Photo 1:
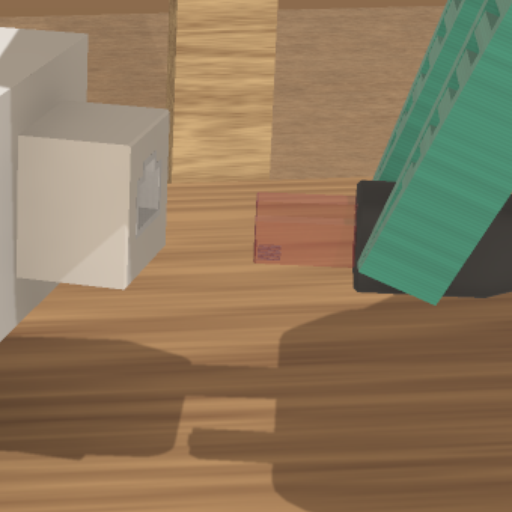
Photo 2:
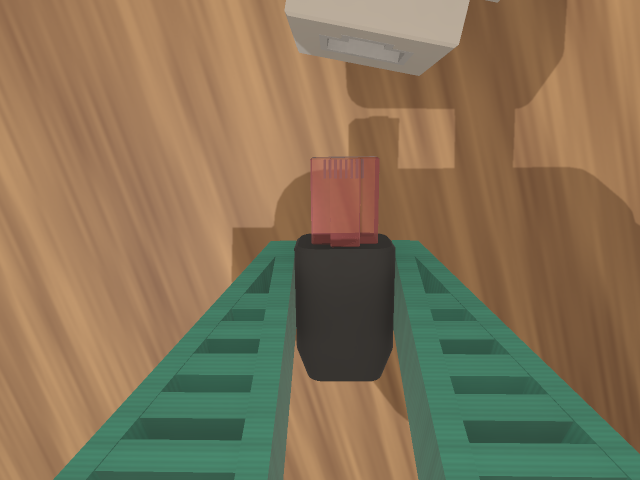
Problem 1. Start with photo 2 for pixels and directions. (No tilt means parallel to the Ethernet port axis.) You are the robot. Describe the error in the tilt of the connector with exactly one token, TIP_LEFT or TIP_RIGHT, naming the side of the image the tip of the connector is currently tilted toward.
TIP_LEFT
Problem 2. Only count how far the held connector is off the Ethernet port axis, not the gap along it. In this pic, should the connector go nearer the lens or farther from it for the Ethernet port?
Nearer
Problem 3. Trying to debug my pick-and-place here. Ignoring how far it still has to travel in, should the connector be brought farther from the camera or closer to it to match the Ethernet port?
Closer
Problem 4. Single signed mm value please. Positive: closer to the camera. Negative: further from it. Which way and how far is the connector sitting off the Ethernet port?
-3.7
